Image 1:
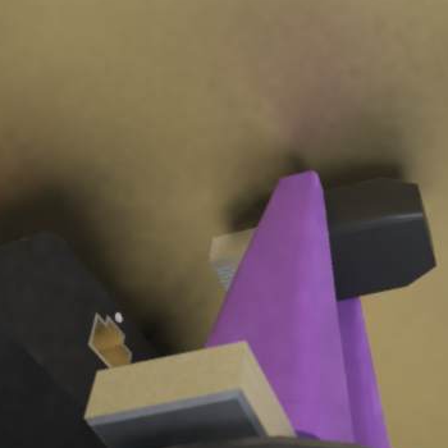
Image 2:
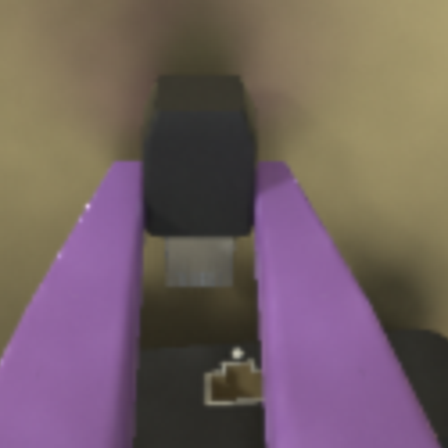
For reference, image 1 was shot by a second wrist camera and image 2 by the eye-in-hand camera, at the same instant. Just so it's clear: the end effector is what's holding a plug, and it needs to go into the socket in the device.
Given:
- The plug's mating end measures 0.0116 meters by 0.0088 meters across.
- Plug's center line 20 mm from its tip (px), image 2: [199, 190]

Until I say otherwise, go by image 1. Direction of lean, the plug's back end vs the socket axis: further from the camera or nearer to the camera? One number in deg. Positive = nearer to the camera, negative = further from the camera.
-1

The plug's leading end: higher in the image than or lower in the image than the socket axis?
Higher

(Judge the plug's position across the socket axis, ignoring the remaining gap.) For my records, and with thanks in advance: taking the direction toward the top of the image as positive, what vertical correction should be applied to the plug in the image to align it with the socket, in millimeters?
-8 mm
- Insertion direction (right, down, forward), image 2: [0.08, 0.77, 0.63]
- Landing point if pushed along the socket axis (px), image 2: [209, 367]
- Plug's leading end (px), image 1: [221, 271]
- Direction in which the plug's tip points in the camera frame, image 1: [-0.96, 0.21, 0.19]
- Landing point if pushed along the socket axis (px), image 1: [99, 310]

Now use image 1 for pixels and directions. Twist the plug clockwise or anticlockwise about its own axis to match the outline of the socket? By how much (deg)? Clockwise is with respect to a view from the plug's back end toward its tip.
1 deg anticlockwise

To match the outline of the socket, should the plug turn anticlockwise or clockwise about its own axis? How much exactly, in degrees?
1 deg anticlockwise

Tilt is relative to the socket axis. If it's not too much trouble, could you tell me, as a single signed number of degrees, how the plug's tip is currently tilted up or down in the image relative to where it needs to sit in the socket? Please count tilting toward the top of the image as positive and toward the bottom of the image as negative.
+5°
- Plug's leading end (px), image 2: [199, 274]
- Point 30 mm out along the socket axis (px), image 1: [250, 306]
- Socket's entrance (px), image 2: [239, 386]
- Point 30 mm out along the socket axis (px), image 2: [231, 279]
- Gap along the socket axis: 26 mm
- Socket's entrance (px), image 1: [111, 349]
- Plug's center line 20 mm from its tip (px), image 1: [322, 248]

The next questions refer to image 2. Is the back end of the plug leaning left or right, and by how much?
Right, 4°
